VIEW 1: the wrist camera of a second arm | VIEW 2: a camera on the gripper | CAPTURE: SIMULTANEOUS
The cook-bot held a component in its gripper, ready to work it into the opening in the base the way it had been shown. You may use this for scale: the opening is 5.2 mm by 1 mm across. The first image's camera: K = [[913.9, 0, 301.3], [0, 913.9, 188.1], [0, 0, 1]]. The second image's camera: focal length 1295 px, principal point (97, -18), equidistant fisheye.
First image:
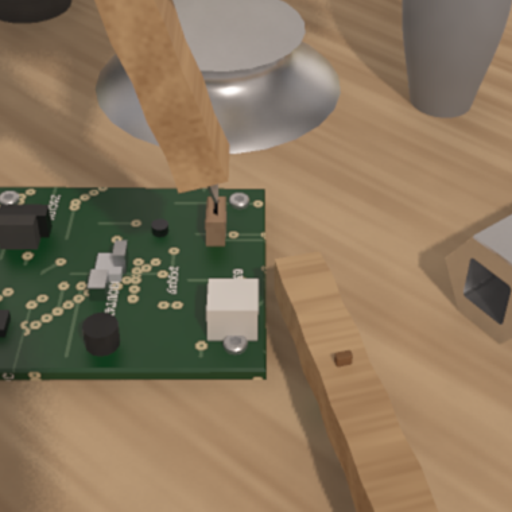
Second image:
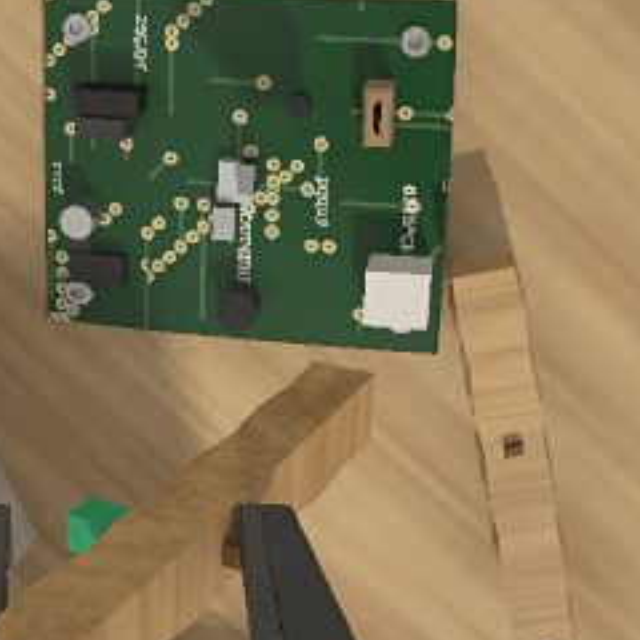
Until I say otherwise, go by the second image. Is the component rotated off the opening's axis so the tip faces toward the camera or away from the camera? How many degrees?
Toward, 5°

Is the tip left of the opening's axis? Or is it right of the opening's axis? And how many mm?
Right, 7.5 mm

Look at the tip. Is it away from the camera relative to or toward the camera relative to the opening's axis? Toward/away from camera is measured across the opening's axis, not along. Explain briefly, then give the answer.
The second image: tip at (359, 384), opening at (376, 118)
The first image: tip at (216, 195), opening at (215, 207)
Let g be the gap along the axis, d the offset away from the second image's camera, and s the offset to the right in the second image
s ≈ 7.5 mm
In the second image it looks 30.1 mm out along the axis: 0.23 g + 0.97 d - 0.09 s = 30.1
In the first image it looks 2.0 mm out along the axis: 0.77 g - 0.61 d - 0.17 s = 2.0
Solving: g = 24.7 mm, d = 25.9 mm
Final answer: Away

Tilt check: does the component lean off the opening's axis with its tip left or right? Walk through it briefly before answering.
Tip at (359, 384)
50 mm back along its center line: (133, 591)
If it were straight, that would be at (294, 619)
The difference has a component of 163.2 px left
At about 11.62 px/mm, that's 163.2 / 11.62 = 14.0 mm
Its rear end leans asin(14.0 / 50) = 16° that way, so its tip points right
Final answer: Right

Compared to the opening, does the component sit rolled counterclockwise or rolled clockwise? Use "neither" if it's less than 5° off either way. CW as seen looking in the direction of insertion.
neither
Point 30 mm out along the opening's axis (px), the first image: (212, 76)
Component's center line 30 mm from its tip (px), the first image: (147, 33)
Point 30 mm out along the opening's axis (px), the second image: (354, 177)
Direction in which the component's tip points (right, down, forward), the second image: [0.56, -0.11, 0.82]
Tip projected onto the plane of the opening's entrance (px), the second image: (378, 310)
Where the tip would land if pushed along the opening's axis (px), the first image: (218, 306)

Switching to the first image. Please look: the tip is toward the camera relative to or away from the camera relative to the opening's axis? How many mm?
Toward, 27.0 mm

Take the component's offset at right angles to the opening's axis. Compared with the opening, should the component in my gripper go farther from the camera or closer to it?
It should go farther from the camera.
